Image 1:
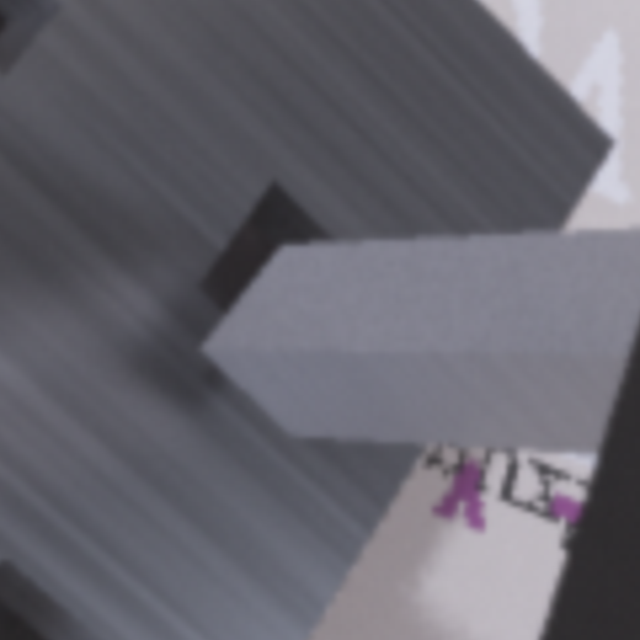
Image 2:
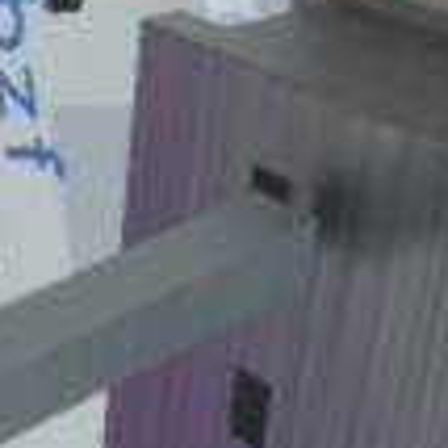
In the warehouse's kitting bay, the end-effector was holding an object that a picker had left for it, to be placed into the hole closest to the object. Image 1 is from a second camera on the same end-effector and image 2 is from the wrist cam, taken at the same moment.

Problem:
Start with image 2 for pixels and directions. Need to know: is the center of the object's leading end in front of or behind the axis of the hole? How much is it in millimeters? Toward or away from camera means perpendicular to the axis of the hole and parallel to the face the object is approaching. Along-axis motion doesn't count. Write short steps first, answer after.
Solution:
Image 2: tip at [281, 236], hole at [277, 211]
Image 1: tip at [286, 340], hole at [283, 277]
Let g be the gap along the axis, d the offset away from image 2's camera, and s the offset downward in image 2
s ≈ 2.6 mm
In image 2 it looks 0.5 mm out along the axis: 0.72 g + 0.69 d - 0.01 s = 0.5
In image 1 it looks 3.5 mm across the axis (down is positive): -0.99 d - 0.14 s = 3.5
Solving: g = 4.5 mm, d = -3.9 mm
Answer: In front, 3.9 mm
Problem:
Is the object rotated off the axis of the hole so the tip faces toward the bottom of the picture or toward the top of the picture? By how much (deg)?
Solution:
Up, 4°
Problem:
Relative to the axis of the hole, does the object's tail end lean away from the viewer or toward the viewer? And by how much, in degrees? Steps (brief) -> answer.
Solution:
If it were straight, the object would be seen about 46° from end-on
It's seen about 43° from end-on
Its tail end leans 46 - 43 = 3° toward the viewer, so its tip points away from the viewer
Answer: Toward, 3°
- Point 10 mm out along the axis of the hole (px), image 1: [378, 263]
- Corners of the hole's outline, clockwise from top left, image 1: [273, 179], [365, 268], [292, 376], [196, 287]
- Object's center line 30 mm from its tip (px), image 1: [580, 342]
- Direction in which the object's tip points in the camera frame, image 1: [-0.60, 0.15, 0.78]
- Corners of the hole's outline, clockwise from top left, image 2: [253, 162], [312, 191], [302, 261], [244, 229]
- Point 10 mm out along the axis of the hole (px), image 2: [208, 235]
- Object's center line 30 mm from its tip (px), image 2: [72, 339]
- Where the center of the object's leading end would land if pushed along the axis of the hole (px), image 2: [312, 225]
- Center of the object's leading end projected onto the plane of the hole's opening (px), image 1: [244, 344]
